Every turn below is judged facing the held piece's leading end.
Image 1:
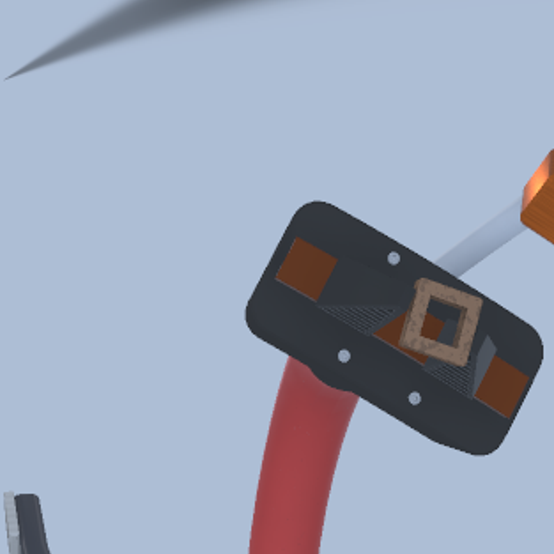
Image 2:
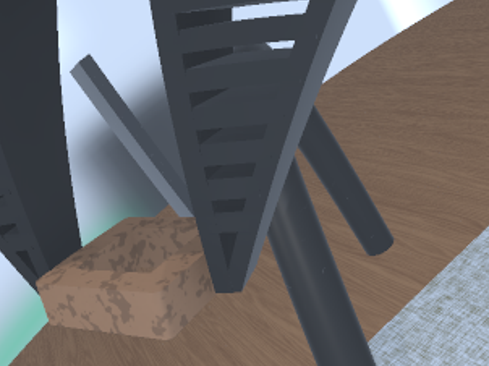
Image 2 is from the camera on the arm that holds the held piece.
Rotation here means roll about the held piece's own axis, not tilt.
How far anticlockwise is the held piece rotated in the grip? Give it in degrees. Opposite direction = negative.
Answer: +12
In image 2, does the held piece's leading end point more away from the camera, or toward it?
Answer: away
